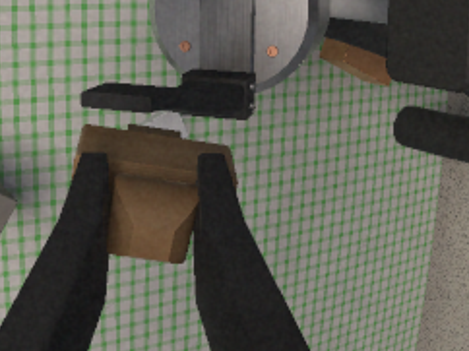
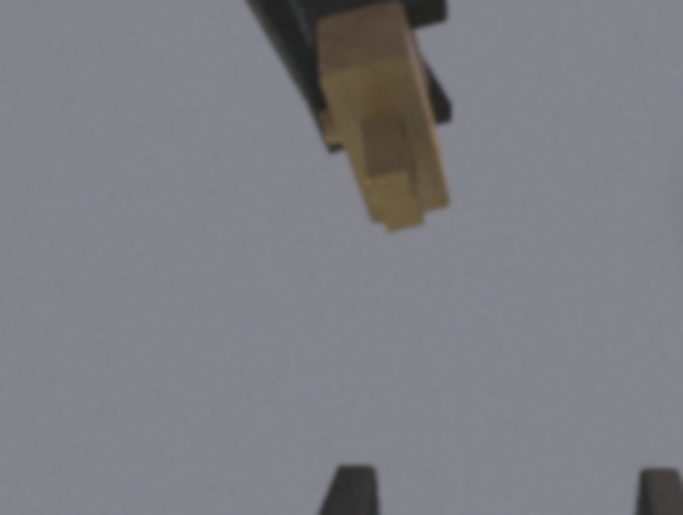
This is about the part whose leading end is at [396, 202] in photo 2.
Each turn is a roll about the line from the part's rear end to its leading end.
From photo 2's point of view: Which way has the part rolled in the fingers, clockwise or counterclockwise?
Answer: counterclockwise
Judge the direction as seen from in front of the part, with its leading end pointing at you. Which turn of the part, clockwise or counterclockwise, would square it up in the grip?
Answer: clockwise
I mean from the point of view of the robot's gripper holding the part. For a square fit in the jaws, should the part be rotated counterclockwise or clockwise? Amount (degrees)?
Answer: 9° counterclockwise
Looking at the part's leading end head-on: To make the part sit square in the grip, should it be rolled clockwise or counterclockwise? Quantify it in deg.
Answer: 9° clockwise
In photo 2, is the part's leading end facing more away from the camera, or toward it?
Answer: toward
